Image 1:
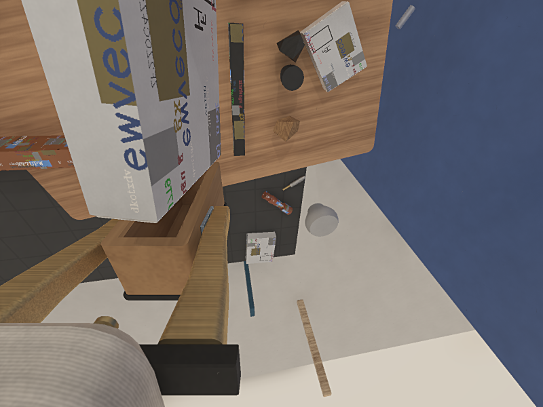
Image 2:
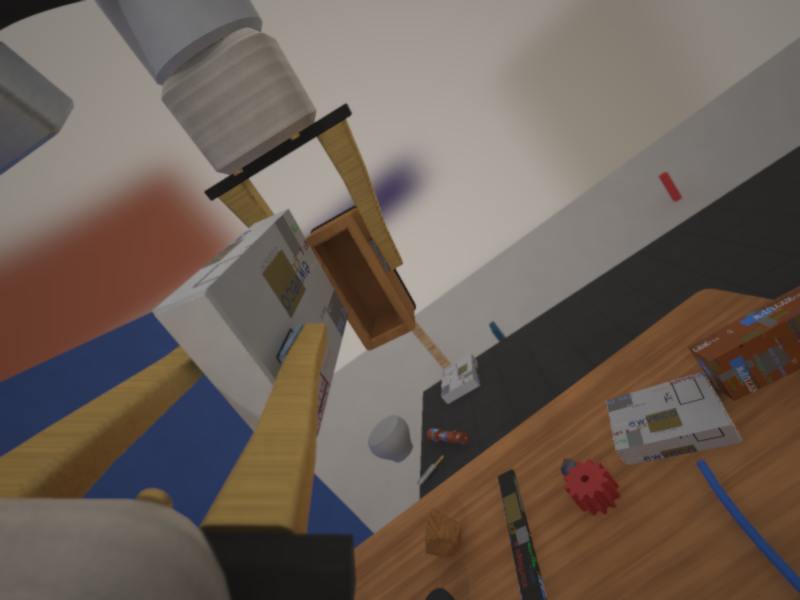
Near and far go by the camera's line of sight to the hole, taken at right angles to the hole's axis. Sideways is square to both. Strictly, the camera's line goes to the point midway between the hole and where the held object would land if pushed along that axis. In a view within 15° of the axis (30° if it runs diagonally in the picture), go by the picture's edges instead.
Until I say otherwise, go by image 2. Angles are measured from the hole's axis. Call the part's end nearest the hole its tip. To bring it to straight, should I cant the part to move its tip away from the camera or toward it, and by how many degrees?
Tip away from the camera, 6°
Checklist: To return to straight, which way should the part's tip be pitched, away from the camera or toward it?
The tip should be pitched 6° away from the camera.
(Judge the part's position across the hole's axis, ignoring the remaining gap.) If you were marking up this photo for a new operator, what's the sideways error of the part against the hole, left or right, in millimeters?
Left, 31 mm
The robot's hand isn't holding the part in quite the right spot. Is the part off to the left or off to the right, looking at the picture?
It's off to the left.
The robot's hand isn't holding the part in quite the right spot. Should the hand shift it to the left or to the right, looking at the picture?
It should shift it to the right.
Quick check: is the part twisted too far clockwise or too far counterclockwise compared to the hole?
clockwise
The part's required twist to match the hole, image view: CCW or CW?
CCW
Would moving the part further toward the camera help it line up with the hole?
No
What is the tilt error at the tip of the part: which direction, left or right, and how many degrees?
Left, 4°
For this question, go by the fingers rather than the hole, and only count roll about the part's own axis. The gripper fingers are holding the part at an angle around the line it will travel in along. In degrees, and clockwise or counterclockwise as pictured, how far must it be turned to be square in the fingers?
22 degrees, clockwise
